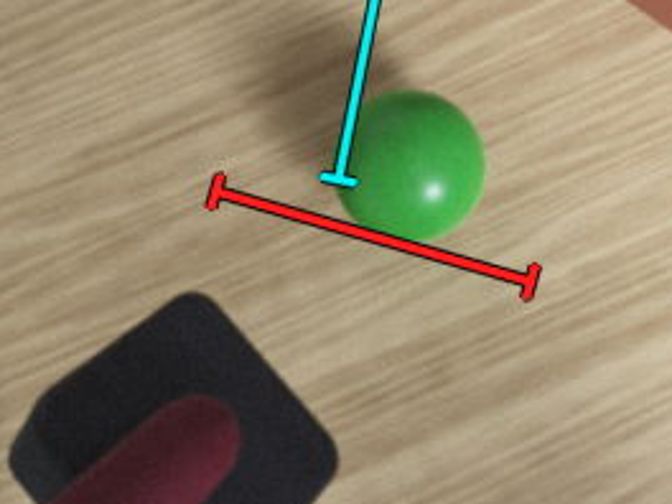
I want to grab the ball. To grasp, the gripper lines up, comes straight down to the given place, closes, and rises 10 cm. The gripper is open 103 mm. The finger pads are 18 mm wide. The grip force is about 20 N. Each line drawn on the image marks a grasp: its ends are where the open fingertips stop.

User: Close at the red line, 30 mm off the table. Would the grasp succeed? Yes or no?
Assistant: No
